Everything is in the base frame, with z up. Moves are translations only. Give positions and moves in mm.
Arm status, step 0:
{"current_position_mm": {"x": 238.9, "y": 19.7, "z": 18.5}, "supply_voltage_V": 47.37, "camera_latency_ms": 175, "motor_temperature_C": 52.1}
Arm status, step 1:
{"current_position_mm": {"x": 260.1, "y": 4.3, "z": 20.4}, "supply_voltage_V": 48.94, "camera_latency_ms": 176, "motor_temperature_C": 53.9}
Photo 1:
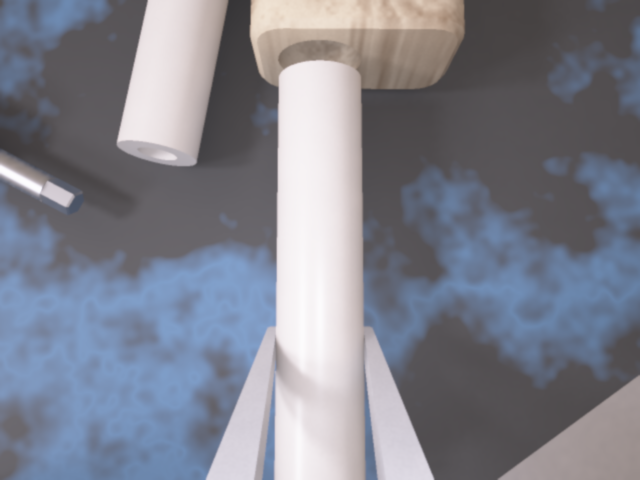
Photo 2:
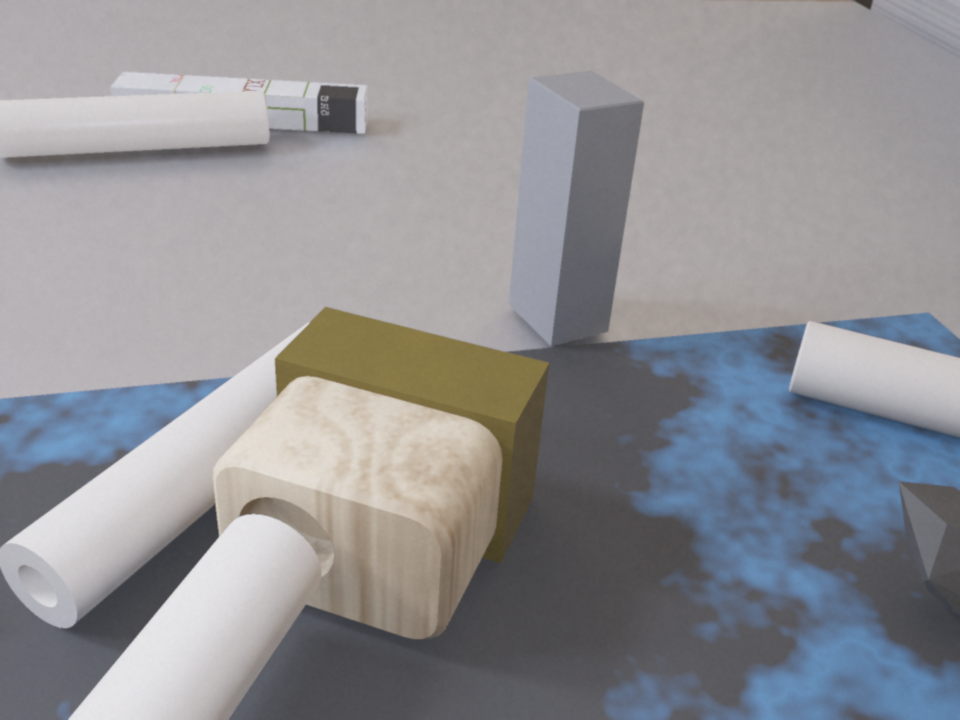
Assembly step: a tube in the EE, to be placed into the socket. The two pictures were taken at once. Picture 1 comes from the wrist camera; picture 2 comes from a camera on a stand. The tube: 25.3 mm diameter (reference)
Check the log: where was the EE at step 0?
{"x": 238.9, "y": 19.7, "z": 18.5}

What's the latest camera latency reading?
176 ms
